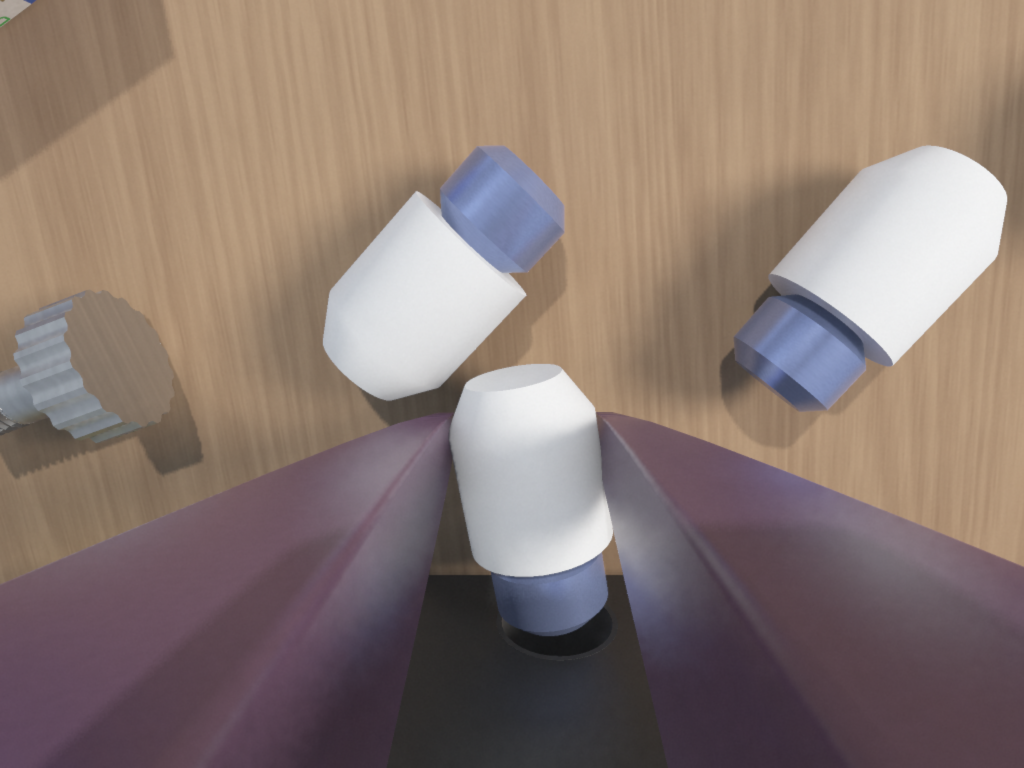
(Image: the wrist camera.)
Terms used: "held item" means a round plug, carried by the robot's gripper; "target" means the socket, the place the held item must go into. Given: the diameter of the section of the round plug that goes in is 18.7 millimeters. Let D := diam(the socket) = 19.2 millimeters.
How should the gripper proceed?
Tilt the round plug's tail end 9° right, pivoting on its leading end. Shift the round plug 2.1 mm away from the camera. Then push it straight in.

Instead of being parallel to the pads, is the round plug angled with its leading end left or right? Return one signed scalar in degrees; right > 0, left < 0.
9
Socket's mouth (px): (556, 620)
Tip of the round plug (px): (555, 611)
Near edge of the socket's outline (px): (556, 656)
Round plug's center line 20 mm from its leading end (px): (536, 504)
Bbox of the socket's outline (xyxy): [502, 590, 612, 656]
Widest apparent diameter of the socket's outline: 110 px
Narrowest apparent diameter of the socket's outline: 66 px
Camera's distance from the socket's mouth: 12.0 cm
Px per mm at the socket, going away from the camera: 3.4
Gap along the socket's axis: 3.2 mm
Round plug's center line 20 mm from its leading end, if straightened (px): (555, 502)
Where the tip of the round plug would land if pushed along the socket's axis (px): (555, 628)
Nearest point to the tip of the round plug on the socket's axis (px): (556, 604)
